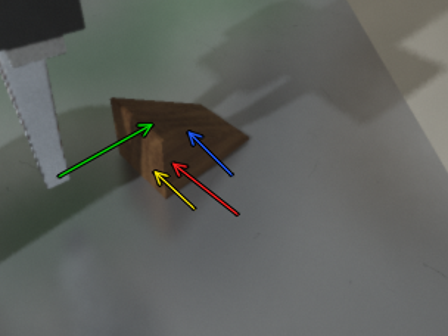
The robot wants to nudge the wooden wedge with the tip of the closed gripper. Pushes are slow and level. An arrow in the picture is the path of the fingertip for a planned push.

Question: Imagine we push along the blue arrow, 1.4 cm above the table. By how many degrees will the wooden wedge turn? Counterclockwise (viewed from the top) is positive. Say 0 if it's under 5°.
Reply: 27
